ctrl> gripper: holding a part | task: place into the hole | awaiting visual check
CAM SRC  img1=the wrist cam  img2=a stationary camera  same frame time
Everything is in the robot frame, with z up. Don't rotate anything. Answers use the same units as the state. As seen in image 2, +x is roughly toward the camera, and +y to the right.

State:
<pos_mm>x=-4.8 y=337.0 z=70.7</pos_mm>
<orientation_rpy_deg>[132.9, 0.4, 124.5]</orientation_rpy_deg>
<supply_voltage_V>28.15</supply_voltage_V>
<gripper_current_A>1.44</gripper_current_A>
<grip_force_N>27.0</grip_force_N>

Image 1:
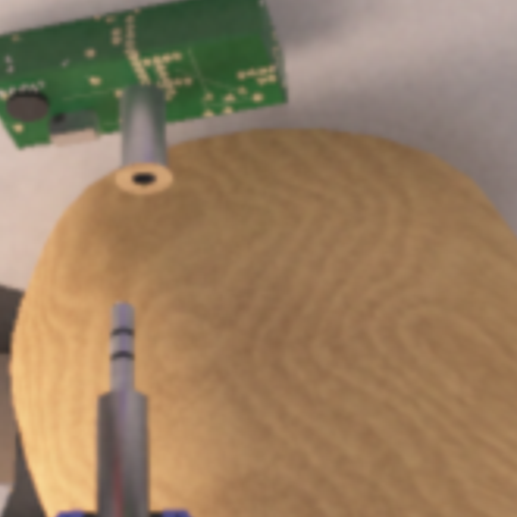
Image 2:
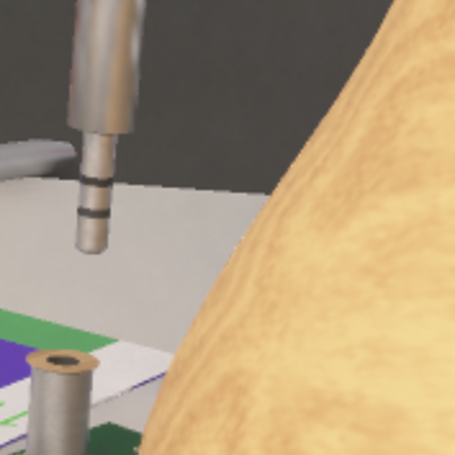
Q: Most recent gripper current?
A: 1.44 A
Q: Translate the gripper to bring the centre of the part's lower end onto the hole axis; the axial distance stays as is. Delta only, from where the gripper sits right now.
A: x=-9.1 y=-2.5 z=0.0
